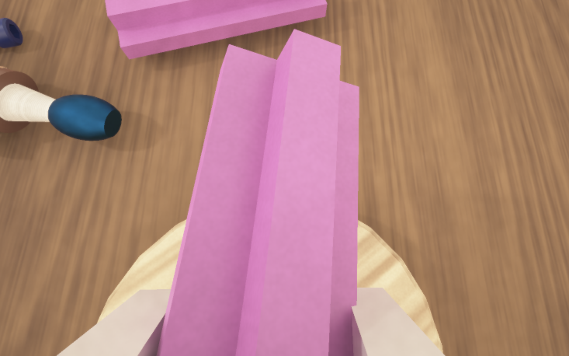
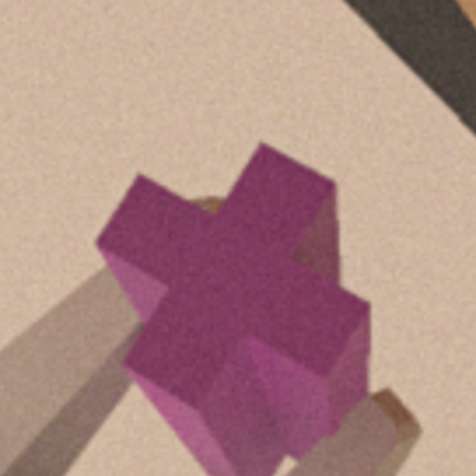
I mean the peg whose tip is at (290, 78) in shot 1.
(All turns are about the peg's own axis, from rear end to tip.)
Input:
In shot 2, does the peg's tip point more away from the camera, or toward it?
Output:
toward

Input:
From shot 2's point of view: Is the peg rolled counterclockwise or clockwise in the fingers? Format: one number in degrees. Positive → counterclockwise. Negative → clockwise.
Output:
20

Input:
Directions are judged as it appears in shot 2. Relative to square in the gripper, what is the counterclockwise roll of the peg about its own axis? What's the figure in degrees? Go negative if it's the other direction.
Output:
20

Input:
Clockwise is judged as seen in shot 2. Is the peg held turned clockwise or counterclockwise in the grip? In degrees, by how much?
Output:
counterclockwise, 20°

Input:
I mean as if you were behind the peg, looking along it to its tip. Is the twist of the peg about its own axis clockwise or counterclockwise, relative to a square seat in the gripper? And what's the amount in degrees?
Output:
clockwise, 20°
